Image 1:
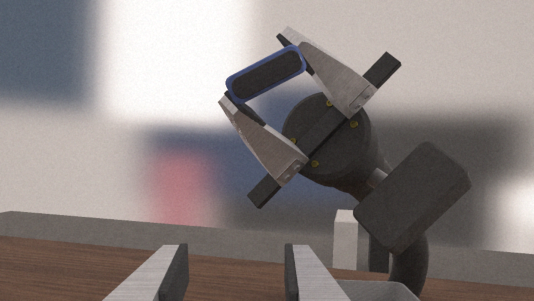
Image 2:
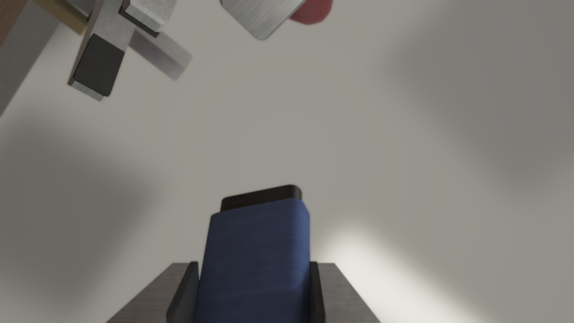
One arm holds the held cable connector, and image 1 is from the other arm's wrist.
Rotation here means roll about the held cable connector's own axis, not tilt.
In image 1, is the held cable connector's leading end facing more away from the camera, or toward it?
Toward
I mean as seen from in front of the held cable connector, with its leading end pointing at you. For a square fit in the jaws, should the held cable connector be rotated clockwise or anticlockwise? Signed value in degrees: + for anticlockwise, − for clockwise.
20
